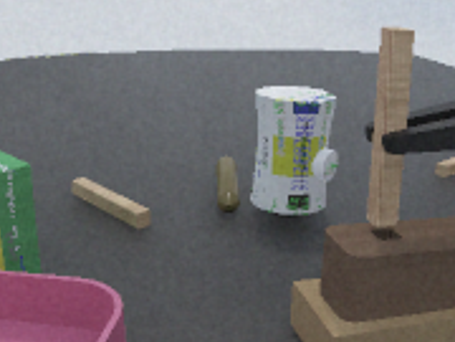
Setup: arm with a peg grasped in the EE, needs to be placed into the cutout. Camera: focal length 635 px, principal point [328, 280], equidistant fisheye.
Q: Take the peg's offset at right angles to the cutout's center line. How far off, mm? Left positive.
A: 2.2 mm
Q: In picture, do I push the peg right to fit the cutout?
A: Yes
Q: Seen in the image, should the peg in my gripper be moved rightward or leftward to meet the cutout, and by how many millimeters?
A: Rightward, 2.2 mm
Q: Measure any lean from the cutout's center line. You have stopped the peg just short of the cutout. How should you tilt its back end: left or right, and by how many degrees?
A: Right, 2.2°
